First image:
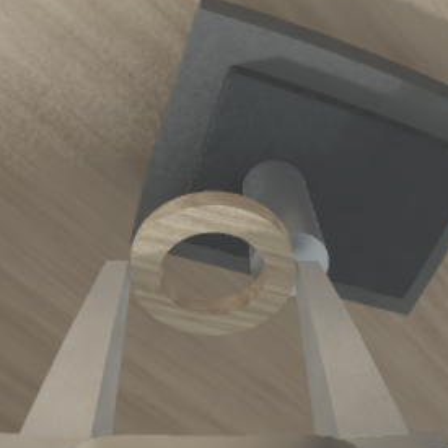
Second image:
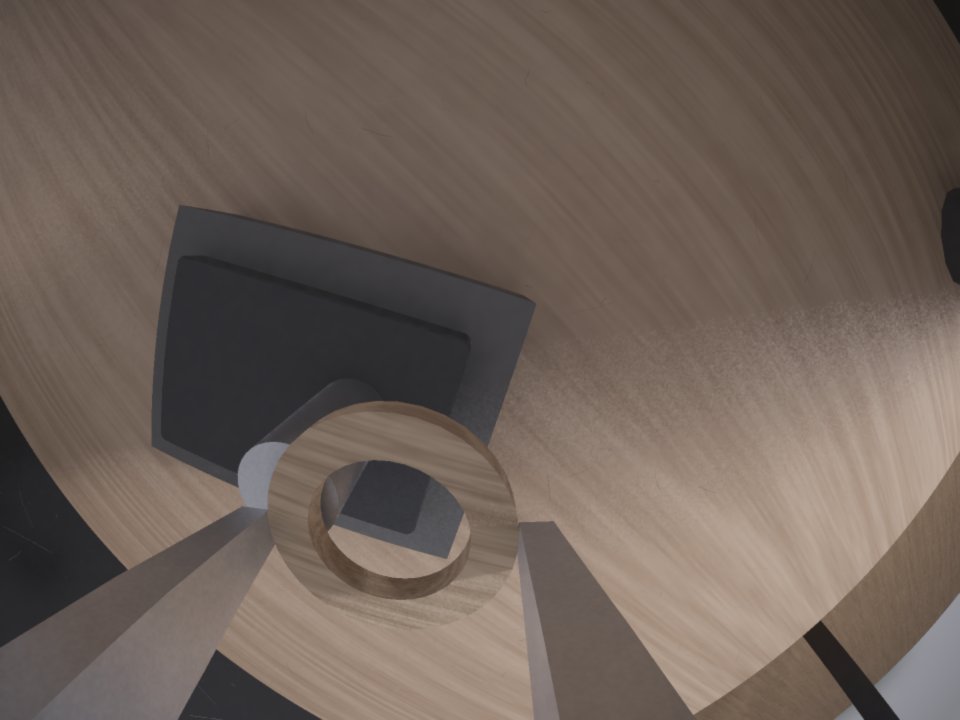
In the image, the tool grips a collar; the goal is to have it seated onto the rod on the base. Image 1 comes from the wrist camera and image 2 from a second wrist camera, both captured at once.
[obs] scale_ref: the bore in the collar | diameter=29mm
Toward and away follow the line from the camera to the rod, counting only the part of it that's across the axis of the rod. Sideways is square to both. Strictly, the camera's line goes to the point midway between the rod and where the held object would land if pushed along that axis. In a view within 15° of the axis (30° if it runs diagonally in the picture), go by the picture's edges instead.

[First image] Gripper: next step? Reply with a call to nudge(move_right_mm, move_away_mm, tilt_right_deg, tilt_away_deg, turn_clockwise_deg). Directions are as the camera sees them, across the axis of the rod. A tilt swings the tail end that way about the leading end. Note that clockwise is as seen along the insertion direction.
nudge(21.7, 5.6, 0, -3, 0)
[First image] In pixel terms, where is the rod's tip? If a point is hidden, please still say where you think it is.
(290, 265)
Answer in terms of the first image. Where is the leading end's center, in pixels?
(212, 260)
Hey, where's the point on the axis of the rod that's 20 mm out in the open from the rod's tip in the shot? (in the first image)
(299, 309)
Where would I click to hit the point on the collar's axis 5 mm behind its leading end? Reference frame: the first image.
(212, 271)
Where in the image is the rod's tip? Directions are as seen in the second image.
(285, 493)
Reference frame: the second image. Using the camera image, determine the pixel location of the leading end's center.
(393, 517)
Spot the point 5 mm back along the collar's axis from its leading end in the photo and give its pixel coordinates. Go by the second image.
(388, 531)
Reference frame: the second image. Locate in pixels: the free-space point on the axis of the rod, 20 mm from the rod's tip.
(240, 552)
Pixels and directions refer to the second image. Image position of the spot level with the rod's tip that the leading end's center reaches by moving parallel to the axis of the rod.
(395, 513)
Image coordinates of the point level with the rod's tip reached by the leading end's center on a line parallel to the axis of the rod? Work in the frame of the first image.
(212, 257)
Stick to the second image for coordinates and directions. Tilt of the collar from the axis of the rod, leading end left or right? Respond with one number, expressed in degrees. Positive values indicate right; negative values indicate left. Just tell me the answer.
+2
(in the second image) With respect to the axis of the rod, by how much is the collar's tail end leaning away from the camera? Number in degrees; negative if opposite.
-3
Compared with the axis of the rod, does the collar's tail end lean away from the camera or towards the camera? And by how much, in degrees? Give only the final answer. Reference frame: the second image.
3 degrees towards
